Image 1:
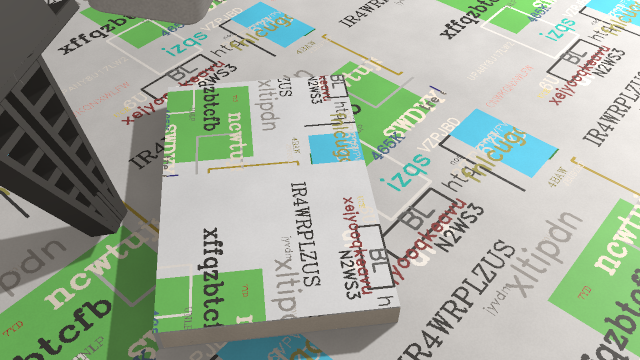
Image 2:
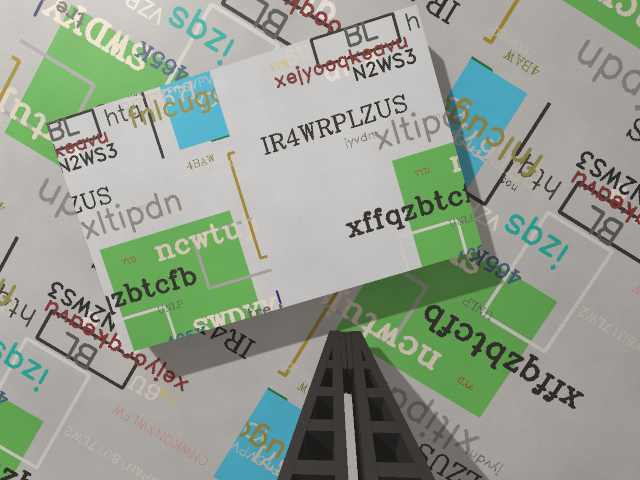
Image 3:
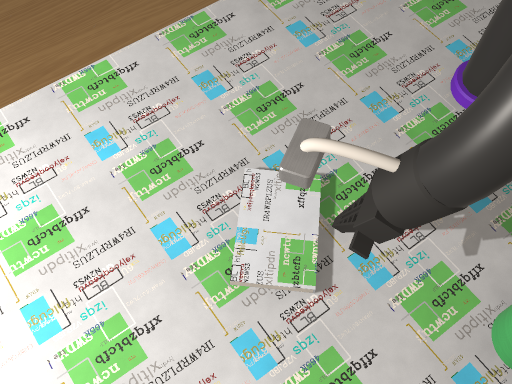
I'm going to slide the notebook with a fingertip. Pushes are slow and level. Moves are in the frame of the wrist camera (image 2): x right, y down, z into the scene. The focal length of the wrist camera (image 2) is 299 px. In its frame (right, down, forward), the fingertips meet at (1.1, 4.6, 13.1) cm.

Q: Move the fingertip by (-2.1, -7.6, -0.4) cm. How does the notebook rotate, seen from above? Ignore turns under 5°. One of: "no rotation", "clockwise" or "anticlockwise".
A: anticlockwise

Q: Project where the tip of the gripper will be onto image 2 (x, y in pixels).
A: (296, 168)
